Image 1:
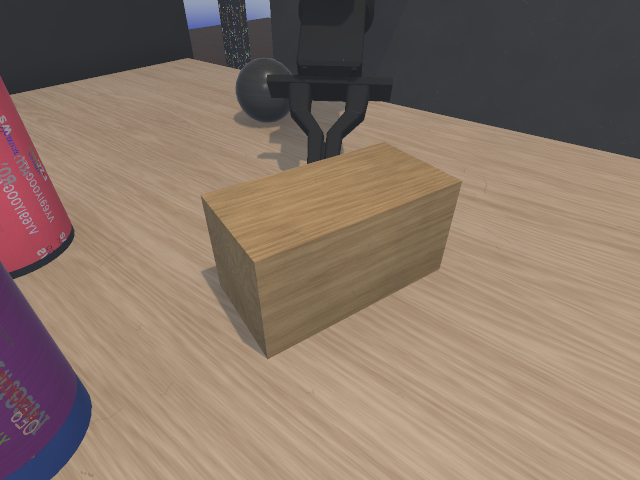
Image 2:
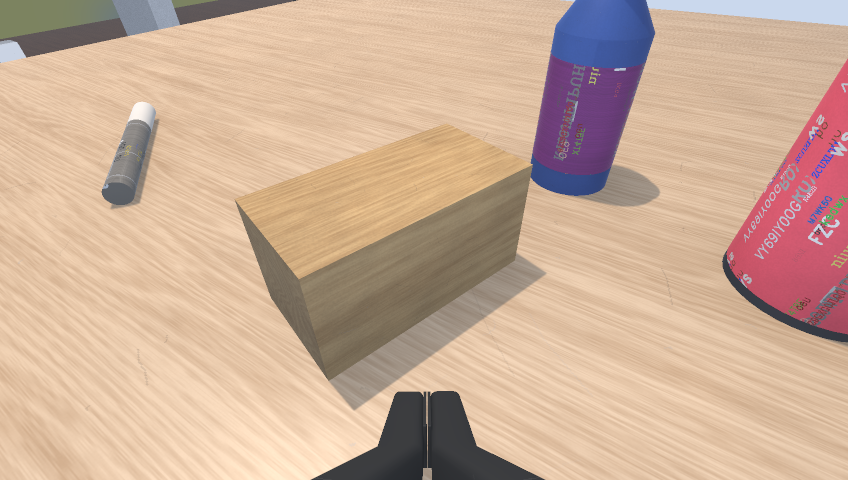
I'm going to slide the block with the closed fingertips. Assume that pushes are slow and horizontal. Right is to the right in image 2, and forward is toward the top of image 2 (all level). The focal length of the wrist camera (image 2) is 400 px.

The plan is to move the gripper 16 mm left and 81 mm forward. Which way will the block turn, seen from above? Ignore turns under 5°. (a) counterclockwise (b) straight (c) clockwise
c

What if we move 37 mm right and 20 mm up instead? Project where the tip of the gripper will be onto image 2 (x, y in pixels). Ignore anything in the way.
[562, 371]

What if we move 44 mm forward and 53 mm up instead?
[426, 185]
